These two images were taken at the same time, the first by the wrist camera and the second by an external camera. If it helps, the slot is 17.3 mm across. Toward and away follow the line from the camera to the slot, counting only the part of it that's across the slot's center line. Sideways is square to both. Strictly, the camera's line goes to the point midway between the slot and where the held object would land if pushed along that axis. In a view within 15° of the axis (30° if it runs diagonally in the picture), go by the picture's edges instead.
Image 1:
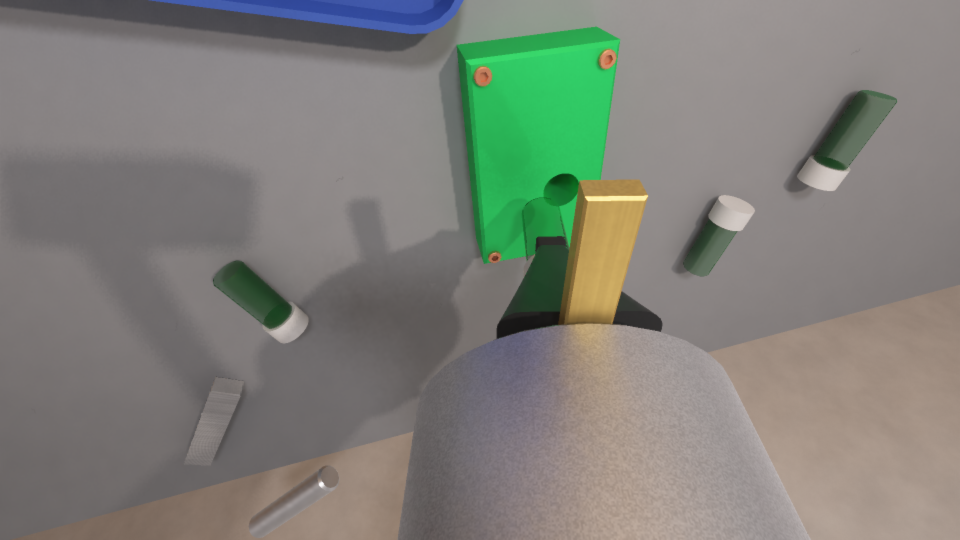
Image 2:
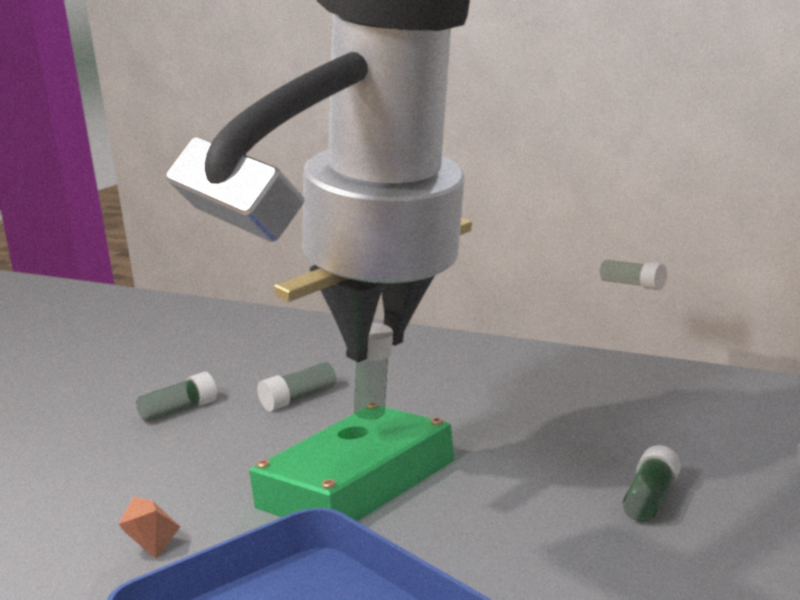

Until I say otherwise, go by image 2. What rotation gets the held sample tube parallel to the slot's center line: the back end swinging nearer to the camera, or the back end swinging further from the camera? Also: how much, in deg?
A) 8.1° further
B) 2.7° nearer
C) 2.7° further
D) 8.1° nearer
A

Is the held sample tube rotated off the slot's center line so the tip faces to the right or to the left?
left

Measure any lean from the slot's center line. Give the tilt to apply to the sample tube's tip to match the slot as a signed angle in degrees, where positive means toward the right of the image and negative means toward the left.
+8.2°

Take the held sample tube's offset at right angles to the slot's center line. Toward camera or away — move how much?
10.4 mm away from the camera.

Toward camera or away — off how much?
10.4 mm toward the camera.
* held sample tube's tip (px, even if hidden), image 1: (540, 212)
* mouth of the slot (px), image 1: (561, 190)
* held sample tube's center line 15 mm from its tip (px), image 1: (544, 233)
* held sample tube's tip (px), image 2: (369, 412)
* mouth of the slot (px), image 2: (352, 432)
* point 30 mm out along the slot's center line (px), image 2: (346, 382)
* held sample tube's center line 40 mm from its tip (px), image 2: (372, 346)
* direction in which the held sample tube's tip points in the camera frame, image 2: [-0.05, 0.90, 0.42]
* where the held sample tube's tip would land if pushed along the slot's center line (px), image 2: (372, 438)
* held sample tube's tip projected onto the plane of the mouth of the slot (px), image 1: (531, 194)
